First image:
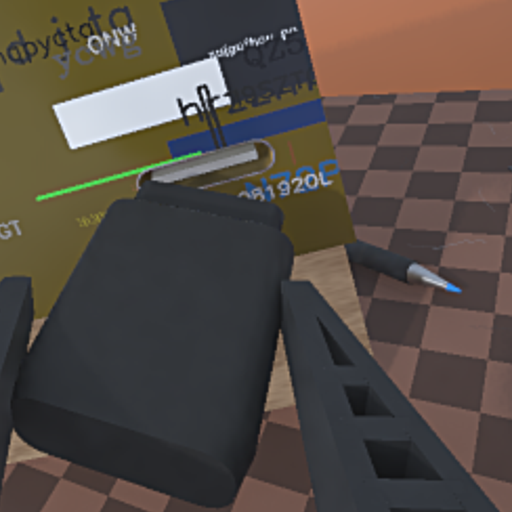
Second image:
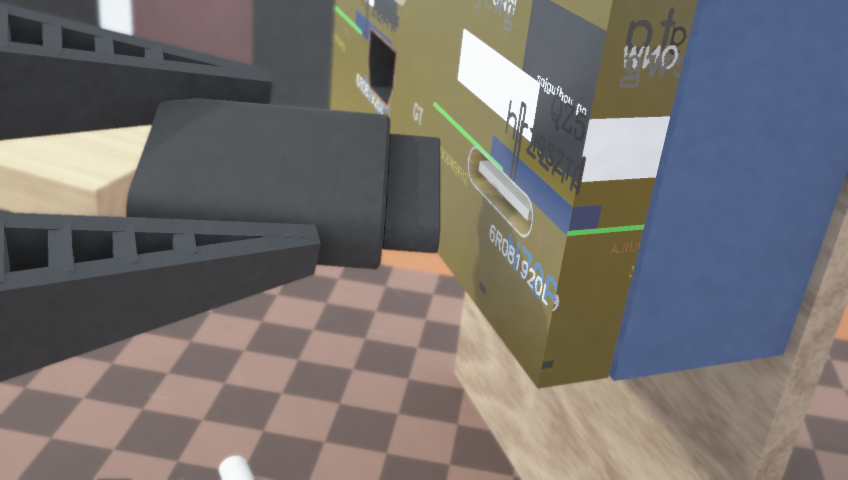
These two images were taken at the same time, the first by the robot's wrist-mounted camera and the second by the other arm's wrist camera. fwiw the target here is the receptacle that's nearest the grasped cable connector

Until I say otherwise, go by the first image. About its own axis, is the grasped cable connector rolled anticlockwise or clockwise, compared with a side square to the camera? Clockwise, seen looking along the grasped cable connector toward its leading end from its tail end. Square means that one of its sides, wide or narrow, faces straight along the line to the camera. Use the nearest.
anticlockwise
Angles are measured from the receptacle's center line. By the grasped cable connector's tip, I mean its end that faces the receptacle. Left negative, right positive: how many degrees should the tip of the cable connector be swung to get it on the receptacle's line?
-19°
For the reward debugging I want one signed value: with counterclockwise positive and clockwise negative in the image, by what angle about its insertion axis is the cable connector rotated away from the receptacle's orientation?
-18°
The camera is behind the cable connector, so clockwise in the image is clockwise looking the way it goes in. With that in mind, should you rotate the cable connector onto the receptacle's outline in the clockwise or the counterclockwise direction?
Rotate it in the counterclockwise direction.
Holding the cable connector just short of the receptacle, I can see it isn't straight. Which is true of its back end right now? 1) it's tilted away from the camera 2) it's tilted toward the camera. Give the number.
1
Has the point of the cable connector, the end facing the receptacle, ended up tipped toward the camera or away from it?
Toward the camera
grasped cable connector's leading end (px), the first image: (209, 203)
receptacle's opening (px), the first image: (204, 170)
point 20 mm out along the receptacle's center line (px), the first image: (213, 231)
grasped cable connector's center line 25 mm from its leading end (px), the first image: (171, 304)
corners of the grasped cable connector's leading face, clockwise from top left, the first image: (140, 176), (285, 203), (282, 231), (141, 203)
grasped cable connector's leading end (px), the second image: (438, 193)
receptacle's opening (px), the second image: (498, 189)
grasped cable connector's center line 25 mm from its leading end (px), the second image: (295, 181)
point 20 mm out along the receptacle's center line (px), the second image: (393, 196)
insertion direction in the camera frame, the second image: [0.93, -0.08, 0.35]
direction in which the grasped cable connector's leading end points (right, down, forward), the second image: [0.99, 0.08, 0.07]
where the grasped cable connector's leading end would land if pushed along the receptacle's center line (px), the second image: (498, 189)
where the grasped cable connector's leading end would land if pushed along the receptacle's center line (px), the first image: (204, 170)
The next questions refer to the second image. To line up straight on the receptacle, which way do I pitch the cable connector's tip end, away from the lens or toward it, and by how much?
Away from the lens, 17°
